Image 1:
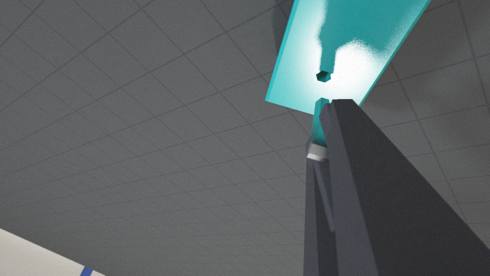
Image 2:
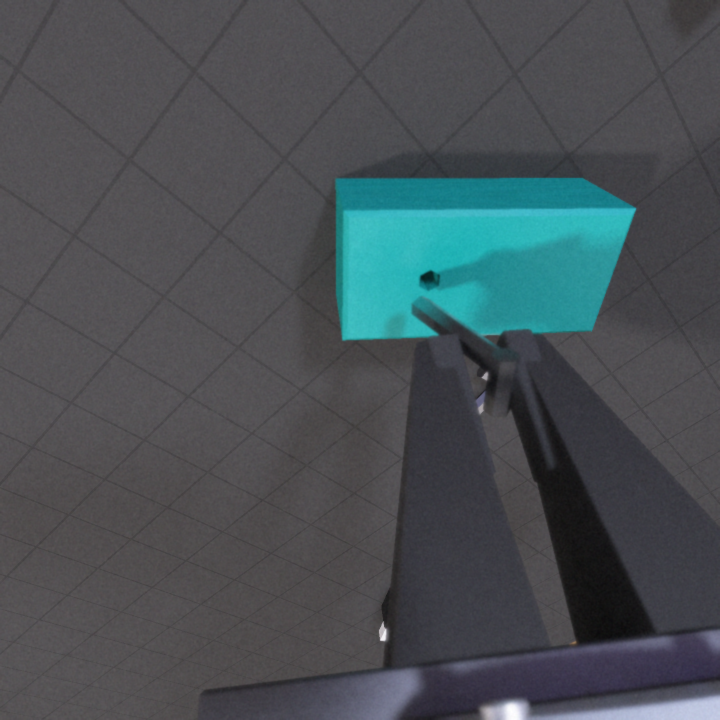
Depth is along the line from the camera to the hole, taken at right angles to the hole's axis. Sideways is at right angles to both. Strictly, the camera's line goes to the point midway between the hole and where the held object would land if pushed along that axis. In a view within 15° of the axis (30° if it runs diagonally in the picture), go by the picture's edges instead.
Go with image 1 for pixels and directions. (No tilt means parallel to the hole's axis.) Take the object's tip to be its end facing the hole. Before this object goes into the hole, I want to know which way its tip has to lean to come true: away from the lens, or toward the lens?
Toward the lens
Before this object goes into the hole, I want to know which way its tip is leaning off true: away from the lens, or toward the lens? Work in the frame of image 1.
Away from the lens
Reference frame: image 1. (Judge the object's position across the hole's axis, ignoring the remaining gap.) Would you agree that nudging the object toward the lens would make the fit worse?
No
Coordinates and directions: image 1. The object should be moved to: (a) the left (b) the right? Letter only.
a
